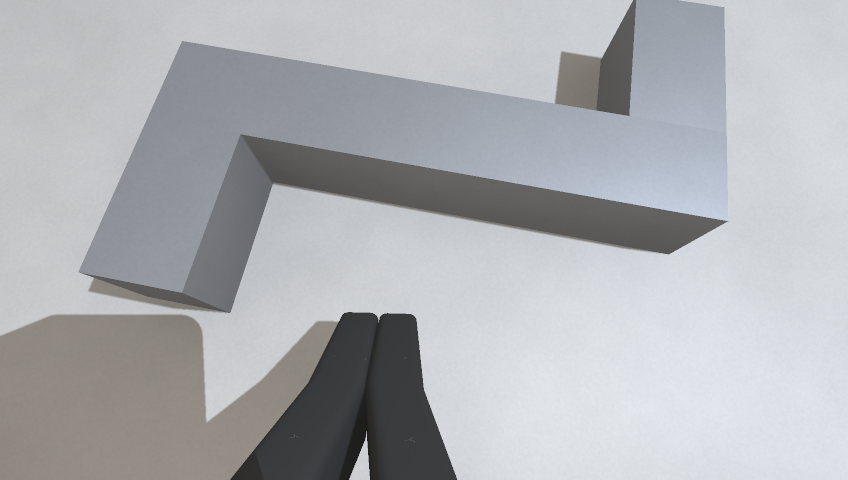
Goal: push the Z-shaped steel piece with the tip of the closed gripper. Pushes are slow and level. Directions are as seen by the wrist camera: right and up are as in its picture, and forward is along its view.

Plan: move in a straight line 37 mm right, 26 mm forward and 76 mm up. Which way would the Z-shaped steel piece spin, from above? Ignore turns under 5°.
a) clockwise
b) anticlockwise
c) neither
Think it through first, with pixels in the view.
The push goes from (379, 341) to (514, 59).
In the view, it goes mostly up.
The center of mass is at (435, 152).
The push's line passes right of the center of mass.
Pushing up, right of the center of mass, turns it counterclockwise.
Answer: b
